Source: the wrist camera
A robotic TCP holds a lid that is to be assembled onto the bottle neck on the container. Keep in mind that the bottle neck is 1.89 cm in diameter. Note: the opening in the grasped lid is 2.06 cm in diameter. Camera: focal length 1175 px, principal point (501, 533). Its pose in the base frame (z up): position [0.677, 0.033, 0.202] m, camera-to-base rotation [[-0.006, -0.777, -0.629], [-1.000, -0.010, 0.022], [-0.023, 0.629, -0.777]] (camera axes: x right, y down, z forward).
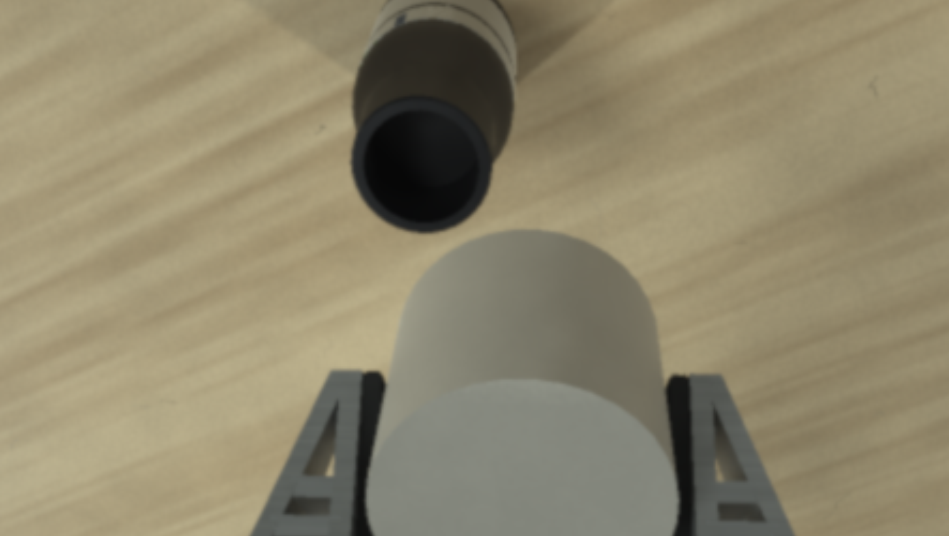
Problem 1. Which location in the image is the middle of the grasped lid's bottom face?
(527, 348)
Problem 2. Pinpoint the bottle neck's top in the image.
(421, 168)
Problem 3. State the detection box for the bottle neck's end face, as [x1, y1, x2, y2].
[350, 96, 491, 234]
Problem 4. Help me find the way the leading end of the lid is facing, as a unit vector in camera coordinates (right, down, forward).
[0.04, -0.65, 0.76]
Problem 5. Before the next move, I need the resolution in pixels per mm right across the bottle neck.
7.6
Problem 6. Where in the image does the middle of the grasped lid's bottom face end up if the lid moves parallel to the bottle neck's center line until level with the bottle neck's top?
(529, 145)
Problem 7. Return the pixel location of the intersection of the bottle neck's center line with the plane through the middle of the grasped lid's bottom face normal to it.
(380, 374)
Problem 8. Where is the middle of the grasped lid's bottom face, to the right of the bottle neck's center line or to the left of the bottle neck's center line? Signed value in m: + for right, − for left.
0.014
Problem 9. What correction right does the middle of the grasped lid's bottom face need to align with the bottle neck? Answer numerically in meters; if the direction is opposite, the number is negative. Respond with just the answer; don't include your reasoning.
-0.014
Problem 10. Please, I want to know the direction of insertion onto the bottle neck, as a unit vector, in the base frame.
[0.00, 0.00, -1.00]
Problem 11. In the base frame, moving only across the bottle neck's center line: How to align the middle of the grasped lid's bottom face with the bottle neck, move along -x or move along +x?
-x
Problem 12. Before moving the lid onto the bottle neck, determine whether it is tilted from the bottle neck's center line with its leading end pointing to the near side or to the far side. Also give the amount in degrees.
2° to the near side
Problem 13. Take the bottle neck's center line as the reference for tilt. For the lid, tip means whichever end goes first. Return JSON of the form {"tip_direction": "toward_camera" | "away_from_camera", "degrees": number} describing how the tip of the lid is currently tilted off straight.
{"tip_direction": "toward_camera", "degrees": 2}
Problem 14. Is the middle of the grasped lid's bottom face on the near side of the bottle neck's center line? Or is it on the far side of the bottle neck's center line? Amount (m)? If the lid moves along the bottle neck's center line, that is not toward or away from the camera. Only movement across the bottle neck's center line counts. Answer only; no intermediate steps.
0.005 m to the near side
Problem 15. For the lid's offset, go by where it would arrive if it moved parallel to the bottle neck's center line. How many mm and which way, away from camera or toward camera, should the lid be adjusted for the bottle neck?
5 mm away from the camera.
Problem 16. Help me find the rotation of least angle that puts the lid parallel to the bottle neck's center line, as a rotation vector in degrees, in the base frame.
[1, 1, 0]
